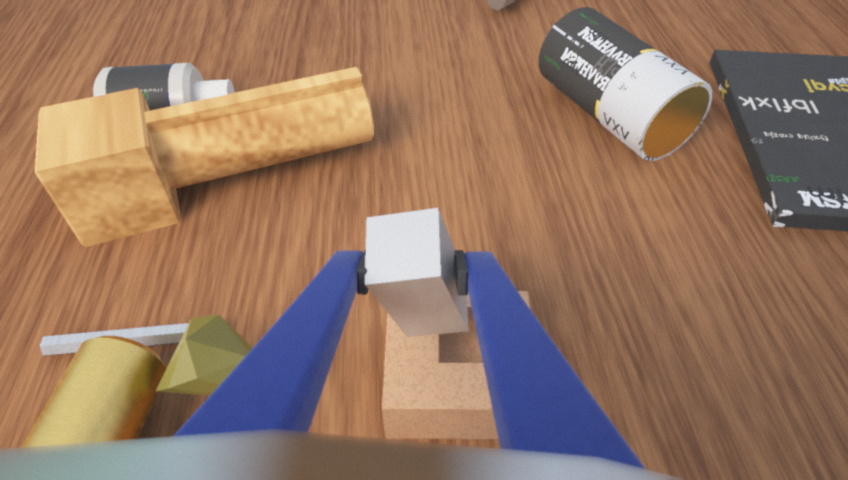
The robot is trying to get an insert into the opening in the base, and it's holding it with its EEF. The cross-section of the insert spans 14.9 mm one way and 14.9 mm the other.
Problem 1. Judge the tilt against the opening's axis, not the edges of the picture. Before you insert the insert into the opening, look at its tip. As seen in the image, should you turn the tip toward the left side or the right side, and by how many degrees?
The left side, 12 degrees
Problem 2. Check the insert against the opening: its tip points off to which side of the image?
Right
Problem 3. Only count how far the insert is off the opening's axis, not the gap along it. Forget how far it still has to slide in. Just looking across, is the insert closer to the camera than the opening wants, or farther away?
closer
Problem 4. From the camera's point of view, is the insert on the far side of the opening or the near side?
The near side
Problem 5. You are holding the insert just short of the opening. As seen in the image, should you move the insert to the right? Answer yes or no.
Yes
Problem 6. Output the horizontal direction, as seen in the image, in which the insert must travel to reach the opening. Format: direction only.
right
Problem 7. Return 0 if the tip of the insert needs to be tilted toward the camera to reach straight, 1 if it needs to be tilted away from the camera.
0
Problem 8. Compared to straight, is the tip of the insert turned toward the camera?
No
